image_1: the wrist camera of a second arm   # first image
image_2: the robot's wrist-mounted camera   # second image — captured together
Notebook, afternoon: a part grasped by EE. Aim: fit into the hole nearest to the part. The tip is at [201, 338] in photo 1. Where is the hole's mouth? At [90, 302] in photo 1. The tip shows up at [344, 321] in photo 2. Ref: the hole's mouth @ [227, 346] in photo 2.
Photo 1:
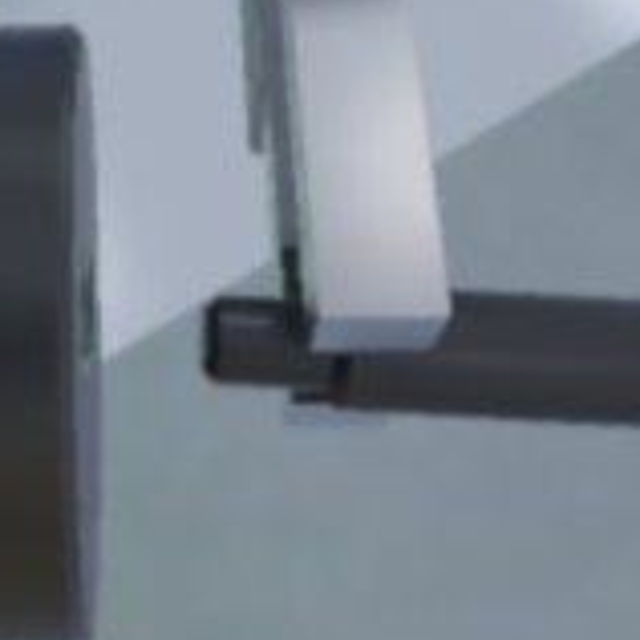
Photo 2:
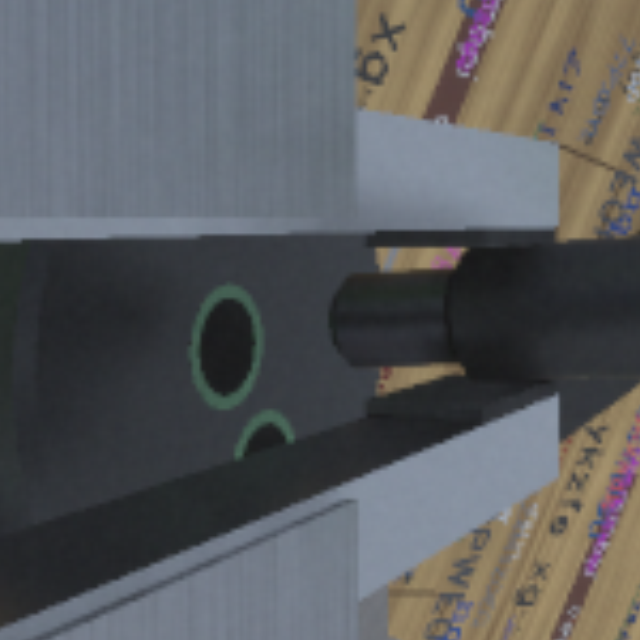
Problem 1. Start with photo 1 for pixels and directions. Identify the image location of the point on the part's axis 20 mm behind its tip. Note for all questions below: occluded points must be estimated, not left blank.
[397, 349]

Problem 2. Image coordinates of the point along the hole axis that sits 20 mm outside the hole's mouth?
[286, 300]

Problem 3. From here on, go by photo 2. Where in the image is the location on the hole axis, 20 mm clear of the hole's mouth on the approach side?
[409, 353]

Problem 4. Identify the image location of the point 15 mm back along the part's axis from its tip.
[485, 313]

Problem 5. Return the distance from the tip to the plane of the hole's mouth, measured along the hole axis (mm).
11.4 mm

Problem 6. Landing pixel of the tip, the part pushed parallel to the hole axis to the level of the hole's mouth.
[245, 319]

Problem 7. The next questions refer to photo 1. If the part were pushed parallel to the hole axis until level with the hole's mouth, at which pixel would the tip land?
[91, 339]

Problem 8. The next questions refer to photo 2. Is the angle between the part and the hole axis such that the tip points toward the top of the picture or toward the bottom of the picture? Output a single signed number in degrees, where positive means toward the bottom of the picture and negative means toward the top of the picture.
4

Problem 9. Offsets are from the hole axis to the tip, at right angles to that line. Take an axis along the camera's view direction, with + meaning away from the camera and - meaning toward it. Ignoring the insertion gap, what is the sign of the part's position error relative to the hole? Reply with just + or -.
+

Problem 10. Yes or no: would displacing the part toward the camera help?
Yes

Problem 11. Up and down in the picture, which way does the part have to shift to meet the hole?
Down

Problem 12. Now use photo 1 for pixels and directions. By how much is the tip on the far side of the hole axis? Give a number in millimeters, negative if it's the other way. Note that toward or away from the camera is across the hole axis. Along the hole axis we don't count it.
1.2

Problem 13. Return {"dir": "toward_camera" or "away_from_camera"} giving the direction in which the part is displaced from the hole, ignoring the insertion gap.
{"dir": "away_from_camera"}

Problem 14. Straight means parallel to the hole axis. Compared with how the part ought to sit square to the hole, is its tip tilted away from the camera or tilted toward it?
Toward it

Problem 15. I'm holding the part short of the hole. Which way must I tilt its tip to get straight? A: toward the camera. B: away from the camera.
B
